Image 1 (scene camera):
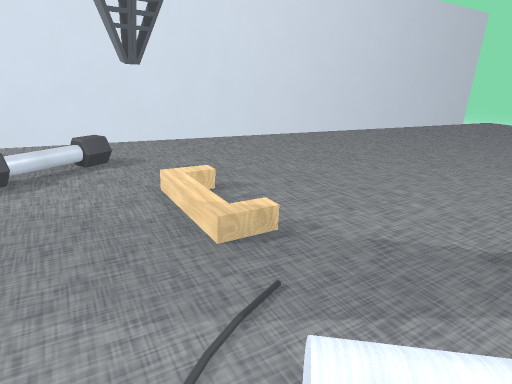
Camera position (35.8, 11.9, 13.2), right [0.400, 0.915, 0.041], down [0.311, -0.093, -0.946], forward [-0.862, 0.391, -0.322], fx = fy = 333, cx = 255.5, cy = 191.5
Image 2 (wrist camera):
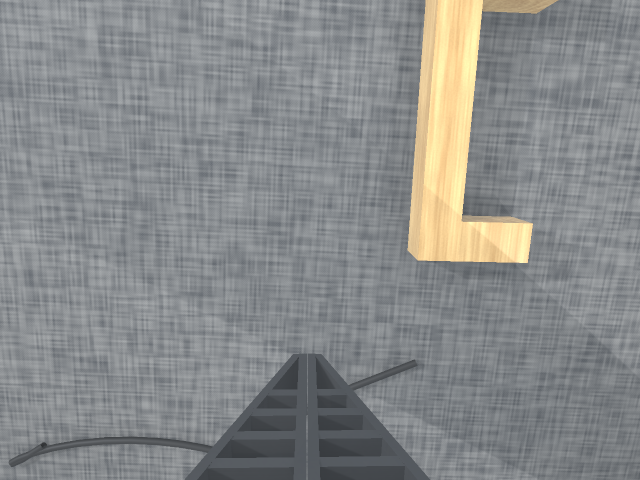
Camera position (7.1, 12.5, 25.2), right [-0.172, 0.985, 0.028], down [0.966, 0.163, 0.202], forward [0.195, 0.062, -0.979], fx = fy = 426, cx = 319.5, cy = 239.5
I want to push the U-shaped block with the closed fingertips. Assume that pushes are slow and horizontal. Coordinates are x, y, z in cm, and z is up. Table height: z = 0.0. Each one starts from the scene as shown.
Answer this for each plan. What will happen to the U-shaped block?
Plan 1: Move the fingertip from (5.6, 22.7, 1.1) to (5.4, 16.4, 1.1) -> It slides, and turns clockwise by about 30° (seen from above).
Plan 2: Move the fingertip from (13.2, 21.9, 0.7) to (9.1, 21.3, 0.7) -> It slides along with almost no turn.
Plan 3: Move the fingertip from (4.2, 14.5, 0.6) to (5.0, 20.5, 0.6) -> It slides, and turns counterclockwise by about 15° (seen from above).
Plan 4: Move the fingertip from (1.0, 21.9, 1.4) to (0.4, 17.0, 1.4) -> It slides, and turns counterclockwise by about 20° (seen from above).
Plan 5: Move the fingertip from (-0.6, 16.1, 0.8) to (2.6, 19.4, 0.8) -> It slides, and turns clockwise by about 10° (seen from above).
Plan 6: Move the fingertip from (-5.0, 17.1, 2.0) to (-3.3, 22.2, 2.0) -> It slides, and turns clockwise by about 15° (seen from above).
